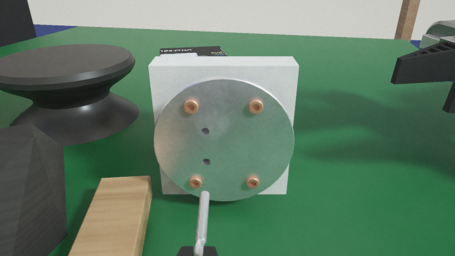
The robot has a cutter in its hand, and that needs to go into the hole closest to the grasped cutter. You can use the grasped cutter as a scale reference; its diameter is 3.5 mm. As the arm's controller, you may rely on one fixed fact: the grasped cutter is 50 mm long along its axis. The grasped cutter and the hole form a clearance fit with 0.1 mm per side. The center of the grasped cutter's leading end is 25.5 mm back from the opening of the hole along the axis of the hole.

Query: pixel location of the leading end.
(204, 193)
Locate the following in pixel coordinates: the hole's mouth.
(206, 162)
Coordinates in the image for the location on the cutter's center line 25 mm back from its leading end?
(200, 248)
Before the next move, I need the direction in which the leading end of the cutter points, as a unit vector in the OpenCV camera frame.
[0.00, -0.49, 0.87]
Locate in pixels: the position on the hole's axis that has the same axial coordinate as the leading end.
(202, 198)
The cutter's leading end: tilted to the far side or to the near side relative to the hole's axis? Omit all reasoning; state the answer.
Near side
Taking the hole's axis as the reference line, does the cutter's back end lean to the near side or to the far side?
Far side
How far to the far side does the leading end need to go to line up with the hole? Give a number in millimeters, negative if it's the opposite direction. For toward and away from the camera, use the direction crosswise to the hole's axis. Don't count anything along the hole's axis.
+2.5
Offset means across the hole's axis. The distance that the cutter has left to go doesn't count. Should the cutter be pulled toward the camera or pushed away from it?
pushed
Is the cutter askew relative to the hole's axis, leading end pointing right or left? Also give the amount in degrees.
Left, 0.5°
